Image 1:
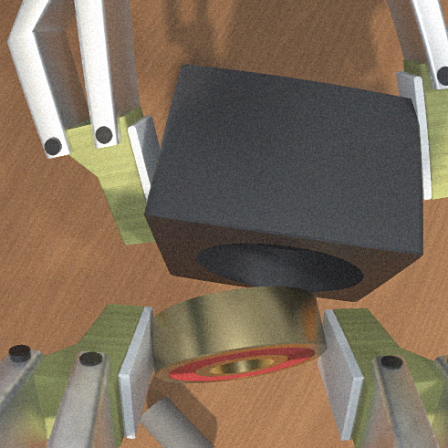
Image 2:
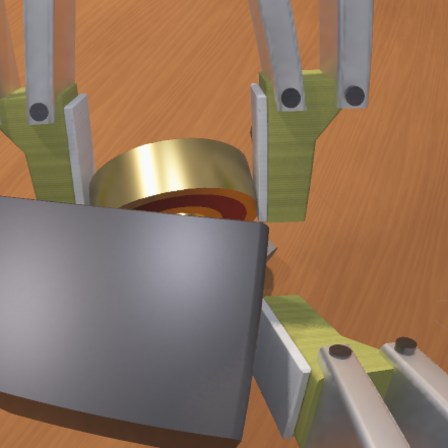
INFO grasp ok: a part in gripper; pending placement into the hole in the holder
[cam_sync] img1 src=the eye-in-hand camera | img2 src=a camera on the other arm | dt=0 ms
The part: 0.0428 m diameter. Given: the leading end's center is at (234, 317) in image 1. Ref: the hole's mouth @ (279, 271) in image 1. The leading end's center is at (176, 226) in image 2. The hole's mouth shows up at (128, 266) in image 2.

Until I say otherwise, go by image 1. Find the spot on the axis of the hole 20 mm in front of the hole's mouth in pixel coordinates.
(268, 347)
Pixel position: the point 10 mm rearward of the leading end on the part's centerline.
(240, 354)
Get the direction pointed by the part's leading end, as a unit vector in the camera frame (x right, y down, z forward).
[-0.13, -0.85, 0.51]
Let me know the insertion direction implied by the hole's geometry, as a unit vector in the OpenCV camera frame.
[0.17, -0.91, 0.38]
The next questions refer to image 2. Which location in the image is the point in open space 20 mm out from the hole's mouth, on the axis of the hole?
(143, 197)
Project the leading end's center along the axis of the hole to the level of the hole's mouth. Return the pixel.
(167, 274)
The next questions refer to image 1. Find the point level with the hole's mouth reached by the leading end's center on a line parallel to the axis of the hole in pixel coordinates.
(242, 267)
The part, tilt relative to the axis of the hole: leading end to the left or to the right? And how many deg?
left, 18 degrees
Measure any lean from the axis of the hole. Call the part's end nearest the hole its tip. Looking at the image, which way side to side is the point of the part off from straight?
Left
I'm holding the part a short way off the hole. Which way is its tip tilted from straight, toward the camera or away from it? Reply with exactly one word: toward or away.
away
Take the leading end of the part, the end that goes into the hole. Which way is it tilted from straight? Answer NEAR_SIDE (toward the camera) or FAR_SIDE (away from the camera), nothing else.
FAR_SIDE
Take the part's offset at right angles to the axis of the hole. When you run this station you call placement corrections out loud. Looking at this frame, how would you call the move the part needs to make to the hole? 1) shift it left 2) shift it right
2
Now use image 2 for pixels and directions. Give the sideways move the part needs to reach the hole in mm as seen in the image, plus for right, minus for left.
-9.9 mm
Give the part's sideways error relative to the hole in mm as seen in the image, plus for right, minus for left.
+9.9 mm
